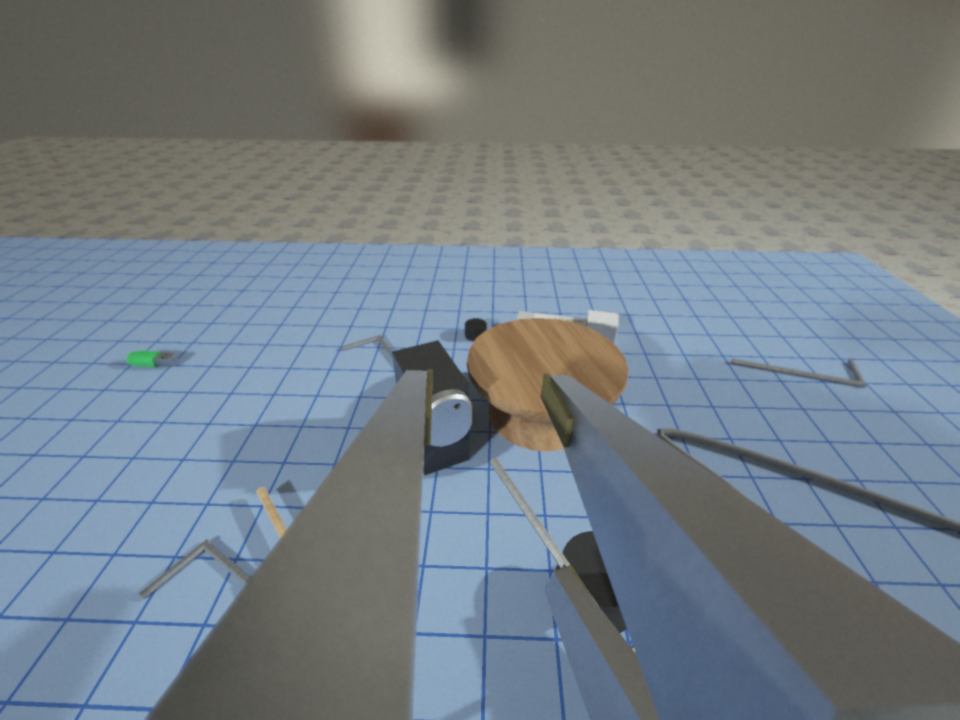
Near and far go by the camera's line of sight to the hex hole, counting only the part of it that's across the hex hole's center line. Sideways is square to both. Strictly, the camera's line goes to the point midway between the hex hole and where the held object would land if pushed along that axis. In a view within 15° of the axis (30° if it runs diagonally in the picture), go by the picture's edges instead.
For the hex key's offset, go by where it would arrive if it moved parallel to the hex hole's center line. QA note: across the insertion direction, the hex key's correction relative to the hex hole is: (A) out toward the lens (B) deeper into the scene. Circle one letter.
B
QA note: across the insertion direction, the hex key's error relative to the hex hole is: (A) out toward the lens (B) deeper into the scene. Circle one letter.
A
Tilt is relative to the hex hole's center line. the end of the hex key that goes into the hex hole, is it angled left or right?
left
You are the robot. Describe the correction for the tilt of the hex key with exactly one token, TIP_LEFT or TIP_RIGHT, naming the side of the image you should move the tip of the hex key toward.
TIP_RIGHT
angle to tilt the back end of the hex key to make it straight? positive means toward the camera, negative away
+9°
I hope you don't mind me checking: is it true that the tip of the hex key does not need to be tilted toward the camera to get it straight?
Yes
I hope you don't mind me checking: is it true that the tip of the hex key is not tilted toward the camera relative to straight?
No
